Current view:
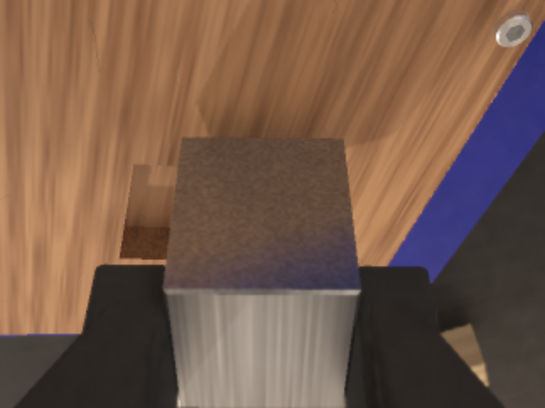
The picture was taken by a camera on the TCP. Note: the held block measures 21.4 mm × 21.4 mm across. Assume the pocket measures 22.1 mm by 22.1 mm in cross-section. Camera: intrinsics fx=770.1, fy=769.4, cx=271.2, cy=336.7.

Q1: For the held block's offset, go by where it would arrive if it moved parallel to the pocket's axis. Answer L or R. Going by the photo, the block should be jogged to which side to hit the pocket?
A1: L

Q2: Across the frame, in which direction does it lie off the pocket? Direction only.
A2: right

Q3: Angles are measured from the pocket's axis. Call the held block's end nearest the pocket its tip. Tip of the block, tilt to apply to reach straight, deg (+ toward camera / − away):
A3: 12°

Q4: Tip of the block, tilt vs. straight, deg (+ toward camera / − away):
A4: -12°

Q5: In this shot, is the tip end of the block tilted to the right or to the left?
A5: It's tilted to the right.

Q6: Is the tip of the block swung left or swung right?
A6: It's swung right.

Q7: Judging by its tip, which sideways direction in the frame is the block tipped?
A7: Right

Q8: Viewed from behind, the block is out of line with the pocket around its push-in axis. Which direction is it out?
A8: Counterclockwise

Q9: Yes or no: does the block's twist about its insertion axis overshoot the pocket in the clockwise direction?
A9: No

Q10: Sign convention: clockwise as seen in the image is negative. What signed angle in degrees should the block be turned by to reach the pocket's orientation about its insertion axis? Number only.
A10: -13

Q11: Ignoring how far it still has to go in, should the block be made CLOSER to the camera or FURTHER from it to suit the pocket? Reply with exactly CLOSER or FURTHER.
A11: FURTHER
